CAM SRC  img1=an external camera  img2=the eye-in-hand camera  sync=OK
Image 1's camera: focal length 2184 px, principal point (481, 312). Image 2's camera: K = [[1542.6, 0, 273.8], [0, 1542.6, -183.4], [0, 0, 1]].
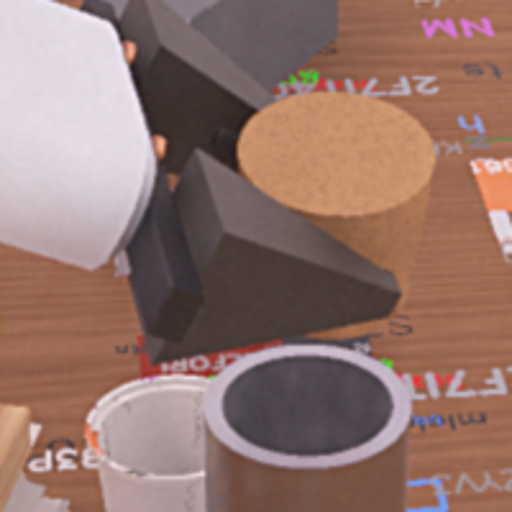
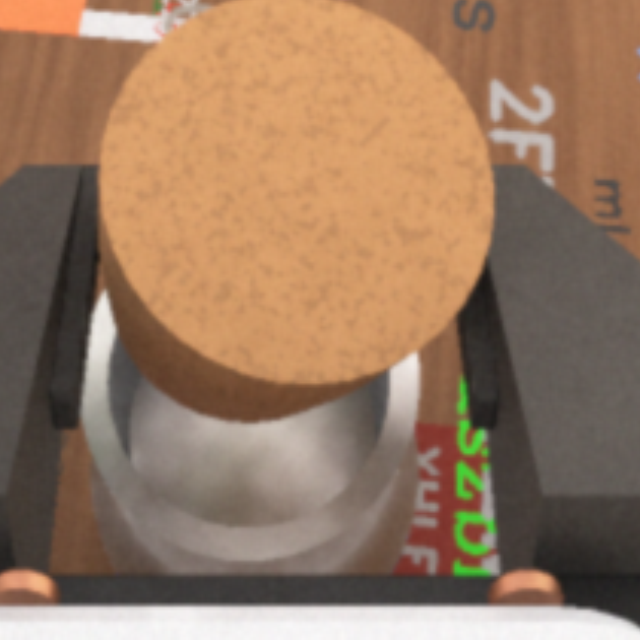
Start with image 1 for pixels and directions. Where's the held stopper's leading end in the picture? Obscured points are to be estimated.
(329, 285)

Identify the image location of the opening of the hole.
(307, 404)

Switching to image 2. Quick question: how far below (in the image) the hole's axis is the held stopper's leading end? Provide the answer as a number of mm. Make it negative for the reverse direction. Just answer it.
-3.8

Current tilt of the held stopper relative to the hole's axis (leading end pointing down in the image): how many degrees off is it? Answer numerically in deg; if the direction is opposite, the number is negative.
0

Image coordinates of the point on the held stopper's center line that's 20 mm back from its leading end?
(277, 217)

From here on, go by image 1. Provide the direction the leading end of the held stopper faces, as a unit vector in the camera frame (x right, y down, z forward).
[-0.09, 0.73, 0.68]

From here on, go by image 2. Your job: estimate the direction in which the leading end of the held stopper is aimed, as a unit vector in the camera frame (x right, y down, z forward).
[-0.16, 0.52, 0.84]

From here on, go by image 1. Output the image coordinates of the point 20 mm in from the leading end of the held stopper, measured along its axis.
(334, 202)

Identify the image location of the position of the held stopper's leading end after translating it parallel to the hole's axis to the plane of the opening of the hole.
(327, 401)

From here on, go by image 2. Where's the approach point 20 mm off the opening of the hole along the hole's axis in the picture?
(246, 330)

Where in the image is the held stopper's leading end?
(245, 276)

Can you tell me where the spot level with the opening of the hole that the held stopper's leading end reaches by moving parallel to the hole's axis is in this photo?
(249, 340)

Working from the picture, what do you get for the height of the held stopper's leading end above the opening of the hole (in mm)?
26.5

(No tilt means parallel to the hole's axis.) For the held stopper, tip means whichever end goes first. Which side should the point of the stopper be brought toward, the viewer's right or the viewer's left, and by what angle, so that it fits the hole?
The viewer's right, 9°

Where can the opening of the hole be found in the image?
(249, 373)

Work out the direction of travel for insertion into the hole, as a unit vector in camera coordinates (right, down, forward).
[0.00, 0.53, 0.85]

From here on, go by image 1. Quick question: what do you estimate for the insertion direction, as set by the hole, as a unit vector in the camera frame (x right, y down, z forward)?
[-0.05, 0.83, 0.56]

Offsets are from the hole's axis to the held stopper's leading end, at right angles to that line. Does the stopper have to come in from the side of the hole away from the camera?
Yes
